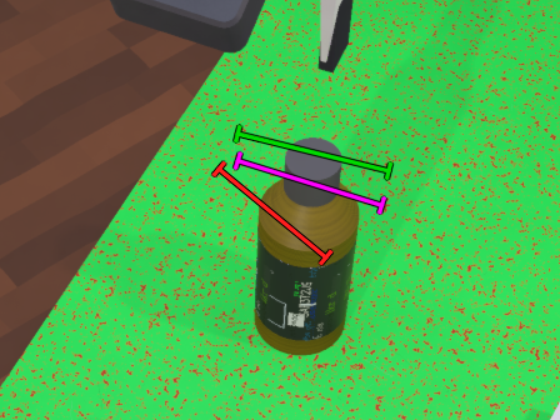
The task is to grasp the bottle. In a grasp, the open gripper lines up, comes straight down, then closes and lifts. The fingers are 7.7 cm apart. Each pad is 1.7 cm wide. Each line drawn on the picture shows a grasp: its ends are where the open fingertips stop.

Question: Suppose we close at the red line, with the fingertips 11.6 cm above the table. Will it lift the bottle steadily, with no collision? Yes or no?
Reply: No
